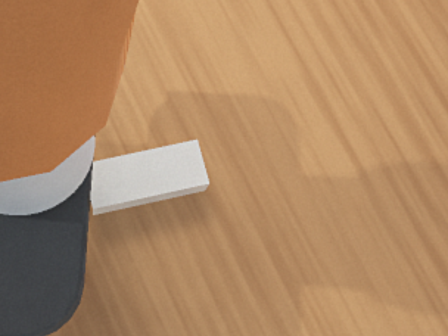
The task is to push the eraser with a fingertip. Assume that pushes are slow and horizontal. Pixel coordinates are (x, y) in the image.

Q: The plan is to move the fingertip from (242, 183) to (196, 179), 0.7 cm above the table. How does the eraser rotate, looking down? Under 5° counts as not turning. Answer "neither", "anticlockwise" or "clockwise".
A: neither
